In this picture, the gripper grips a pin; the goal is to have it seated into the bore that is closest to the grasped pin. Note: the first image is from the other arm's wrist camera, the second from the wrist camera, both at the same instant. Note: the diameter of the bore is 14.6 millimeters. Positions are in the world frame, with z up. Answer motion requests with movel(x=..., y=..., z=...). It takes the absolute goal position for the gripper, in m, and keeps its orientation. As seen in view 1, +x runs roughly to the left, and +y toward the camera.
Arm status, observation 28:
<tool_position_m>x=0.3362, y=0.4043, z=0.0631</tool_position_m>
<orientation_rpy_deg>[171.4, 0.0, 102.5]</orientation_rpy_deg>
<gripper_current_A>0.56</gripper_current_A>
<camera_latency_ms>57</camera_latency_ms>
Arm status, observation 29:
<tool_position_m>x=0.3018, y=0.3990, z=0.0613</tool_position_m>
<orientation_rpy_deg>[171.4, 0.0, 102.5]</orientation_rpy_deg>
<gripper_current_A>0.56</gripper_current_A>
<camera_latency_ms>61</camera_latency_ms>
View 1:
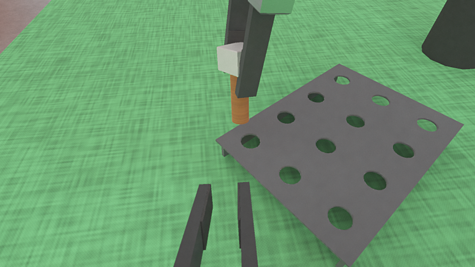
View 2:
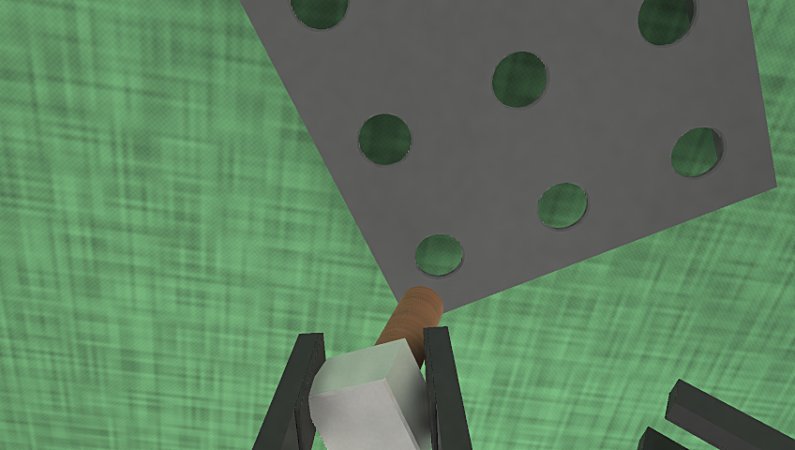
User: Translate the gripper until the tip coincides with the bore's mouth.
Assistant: movel(x=0.2947, y=0.4037, z=0.0437)
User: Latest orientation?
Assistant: [171.4, 0.0, 102.5]
